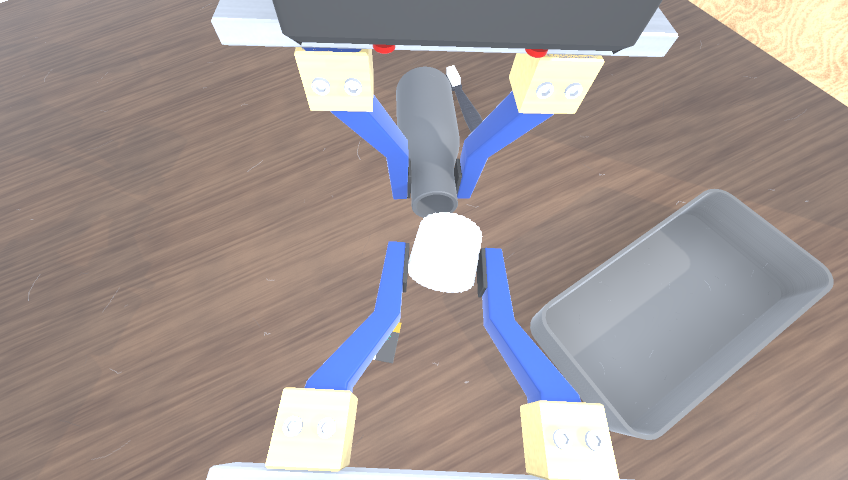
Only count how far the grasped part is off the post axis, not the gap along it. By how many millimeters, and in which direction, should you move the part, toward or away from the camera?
2.1 mm toward the camera
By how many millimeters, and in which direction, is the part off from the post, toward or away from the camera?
2.1 mm away from the camera
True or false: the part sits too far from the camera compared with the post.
True
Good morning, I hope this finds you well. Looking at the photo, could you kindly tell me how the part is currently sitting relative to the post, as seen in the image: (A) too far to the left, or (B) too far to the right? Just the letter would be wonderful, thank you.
B
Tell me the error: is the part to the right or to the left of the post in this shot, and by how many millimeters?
To the right, 4.8 millimeters
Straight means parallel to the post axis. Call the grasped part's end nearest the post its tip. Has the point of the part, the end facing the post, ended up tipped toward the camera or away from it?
Away from it
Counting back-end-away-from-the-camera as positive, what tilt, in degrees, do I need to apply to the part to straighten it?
5 degrees
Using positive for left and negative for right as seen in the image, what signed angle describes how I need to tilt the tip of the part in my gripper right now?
17°
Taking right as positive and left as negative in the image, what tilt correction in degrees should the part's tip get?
-17°
